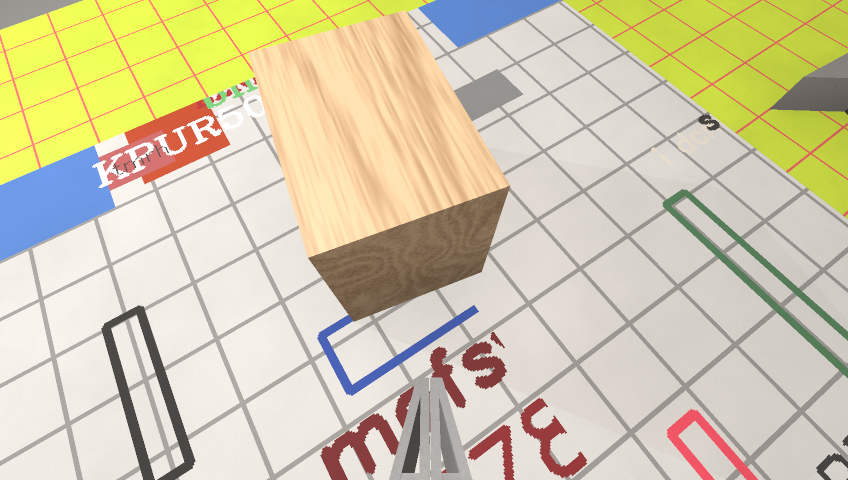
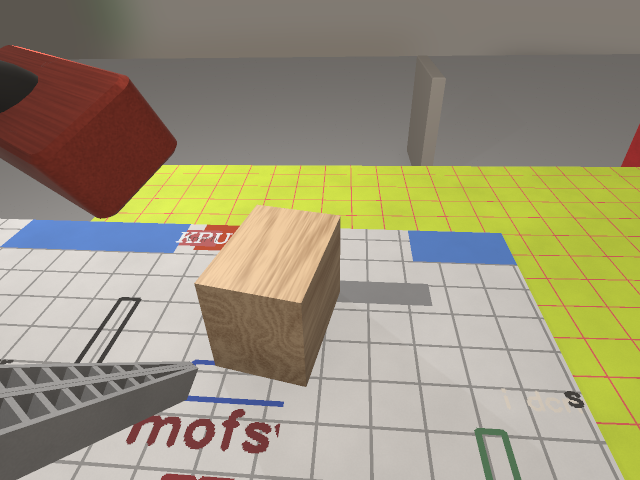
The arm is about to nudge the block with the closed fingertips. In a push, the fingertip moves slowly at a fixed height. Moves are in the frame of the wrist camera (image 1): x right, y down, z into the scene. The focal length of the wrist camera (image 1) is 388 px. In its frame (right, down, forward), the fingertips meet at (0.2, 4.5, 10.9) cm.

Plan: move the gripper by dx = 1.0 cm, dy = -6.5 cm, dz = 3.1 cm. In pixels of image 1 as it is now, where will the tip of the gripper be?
(455, 184)

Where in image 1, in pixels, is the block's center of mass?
(378, 174)

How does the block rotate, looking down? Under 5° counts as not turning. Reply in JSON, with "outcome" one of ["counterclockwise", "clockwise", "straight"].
{"outcome": "counterclockwise"}
